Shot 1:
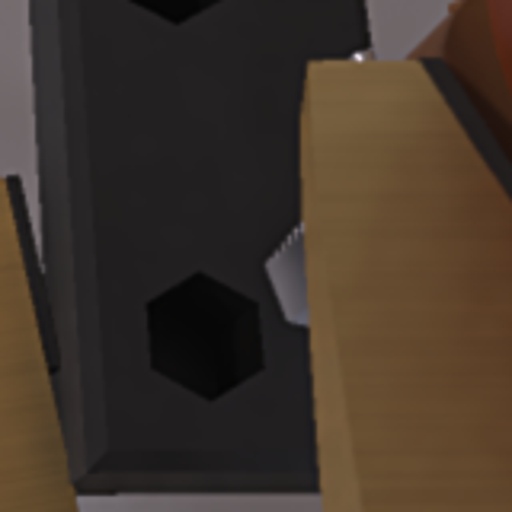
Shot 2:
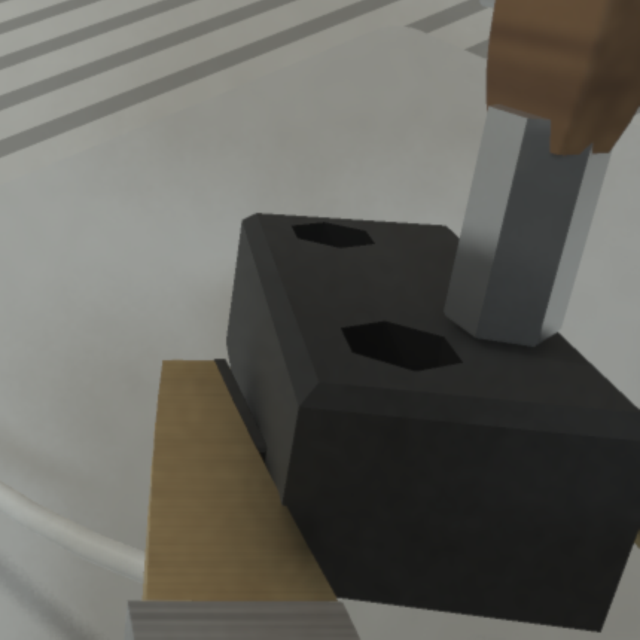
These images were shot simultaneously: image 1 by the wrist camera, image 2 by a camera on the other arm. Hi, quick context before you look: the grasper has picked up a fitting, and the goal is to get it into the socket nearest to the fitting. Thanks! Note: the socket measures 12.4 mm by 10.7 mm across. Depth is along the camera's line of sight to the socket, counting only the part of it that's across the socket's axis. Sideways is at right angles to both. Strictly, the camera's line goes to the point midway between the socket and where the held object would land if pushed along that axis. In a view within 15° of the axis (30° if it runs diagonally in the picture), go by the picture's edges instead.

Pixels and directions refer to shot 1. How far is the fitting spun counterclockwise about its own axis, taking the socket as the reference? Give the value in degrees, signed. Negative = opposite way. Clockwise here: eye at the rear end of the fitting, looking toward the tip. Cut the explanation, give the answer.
17
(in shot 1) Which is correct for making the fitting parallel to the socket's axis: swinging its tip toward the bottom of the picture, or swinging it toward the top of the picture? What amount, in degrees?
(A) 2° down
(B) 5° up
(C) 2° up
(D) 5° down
A
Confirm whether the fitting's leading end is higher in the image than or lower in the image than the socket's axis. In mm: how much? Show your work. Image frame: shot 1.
Tip at (322, 278), socket at (205, 335)
Gap along the axis ≈ 1.2 mm
Pushed straight in, it lands at (319, 281)
Its miss has a component of 55.0 px toward the top of the picture
Scale that way ≈ 10.61 px/mm
Offset = 55.0 / 10.61 = 5.2 mm
Answer: Higher, 5.2 mm
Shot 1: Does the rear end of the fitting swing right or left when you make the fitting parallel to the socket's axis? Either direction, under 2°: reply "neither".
neither
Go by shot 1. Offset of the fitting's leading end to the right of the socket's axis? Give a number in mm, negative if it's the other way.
11.4
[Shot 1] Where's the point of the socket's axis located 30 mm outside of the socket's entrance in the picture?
(284, 268)
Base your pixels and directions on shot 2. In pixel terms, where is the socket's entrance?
(399, 344)
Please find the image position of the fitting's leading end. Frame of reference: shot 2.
(500, 323)
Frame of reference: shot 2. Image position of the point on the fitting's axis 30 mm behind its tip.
(572, 37)
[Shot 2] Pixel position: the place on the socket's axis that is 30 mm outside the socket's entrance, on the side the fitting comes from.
(463, 50)
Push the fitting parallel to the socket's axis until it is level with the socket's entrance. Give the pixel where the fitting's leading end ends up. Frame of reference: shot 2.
(497, 333)
